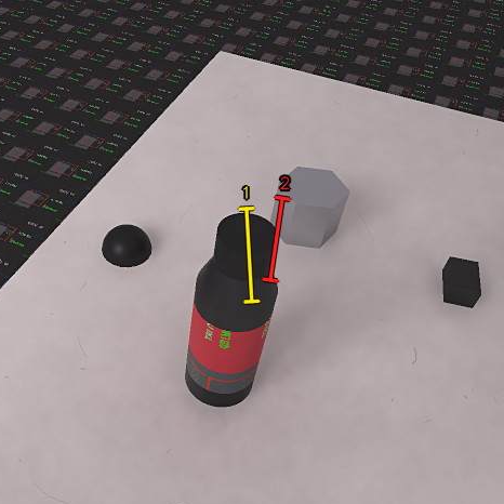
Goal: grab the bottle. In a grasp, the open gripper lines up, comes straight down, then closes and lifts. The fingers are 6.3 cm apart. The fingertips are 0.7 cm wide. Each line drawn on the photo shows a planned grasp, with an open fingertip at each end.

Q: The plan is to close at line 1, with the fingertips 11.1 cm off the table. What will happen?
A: It's held firmly, and lifts cleanly.
